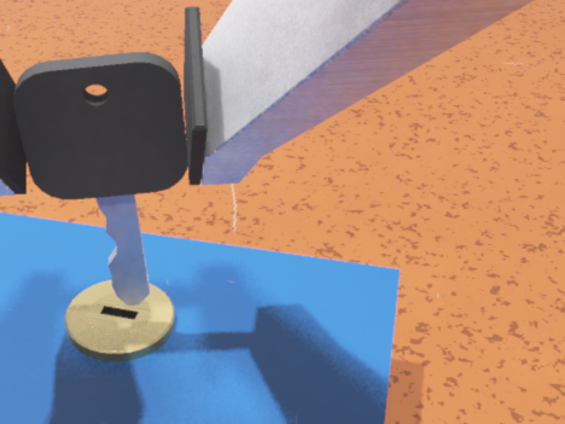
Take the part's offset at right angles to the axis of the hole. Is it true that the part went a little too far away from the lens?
No

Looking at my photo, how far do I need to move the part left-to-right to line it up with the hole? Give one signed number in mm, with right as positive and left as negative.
-3.0 mm

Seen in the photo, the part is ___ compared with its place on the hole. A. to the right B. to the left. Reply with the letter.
A

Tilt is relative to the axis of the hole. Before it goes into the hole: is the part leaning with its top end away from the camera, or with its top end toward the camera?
toward

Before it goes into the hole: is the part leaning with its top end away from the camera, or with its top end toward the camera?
toward

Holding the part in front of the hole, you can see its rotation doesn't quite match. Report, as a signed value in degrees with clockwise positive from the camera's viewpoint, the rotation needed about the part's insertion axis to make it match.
+18.2 degrees

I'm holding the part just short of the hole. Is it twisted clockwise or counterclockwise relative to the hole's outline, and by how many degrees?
Counterclockwise, 18.2 degrees.

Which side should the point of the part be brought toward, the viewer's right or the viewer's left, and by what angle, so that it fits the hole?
The viewer's left, 3.4°

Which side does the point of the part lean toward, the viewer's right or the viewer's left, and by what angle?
The viewer's right, 3.4°
